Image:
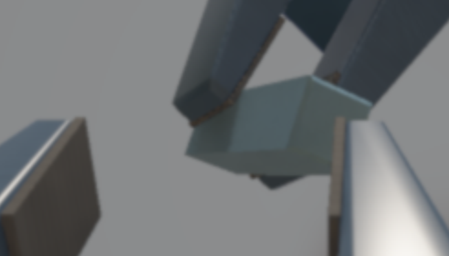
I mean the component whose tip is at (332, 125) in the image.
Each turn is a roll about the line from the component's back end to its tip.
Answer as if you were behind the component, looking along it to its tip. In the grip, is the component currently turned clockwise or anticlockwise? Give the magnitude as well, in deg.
19° clockwise

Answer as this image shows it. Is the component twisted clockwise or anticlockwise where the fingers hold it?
Anticlockwise

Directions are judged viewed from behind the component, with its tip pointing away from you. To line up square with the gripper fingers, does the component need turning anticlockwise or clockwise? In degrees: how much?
19° anticlockwise

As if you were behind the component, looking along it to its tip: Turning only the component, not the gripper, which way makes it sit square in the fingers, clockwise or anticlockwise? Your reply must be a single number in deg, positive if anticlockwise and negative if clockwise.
19
